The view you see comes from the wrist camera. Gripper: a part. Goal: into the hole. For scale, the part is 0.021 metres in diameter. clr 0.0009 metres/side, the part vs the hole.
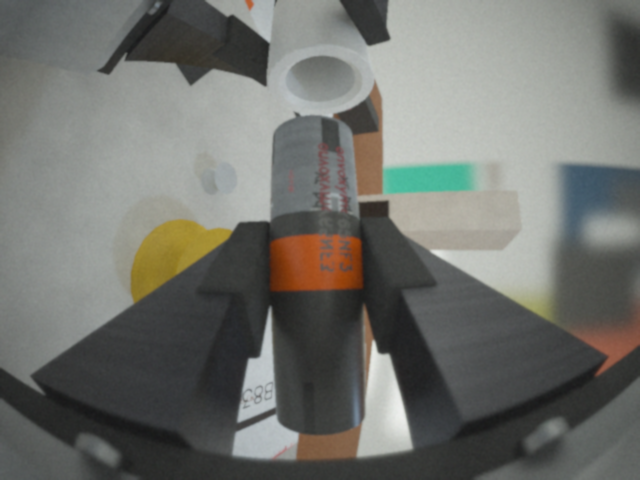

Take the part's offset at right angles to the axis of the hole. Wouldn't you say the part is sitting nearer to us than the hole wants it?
Yes

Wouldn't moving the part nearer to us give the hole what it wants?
No

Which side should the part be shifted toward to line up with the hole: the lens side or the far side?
the far side

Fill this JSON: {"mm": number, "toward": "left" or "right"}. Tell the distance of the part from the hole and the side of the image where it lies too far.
{"mm": 3.5, "toward": "left"}

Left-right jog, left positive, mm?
-3.5 mm

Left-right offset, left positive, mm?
3.5 mm
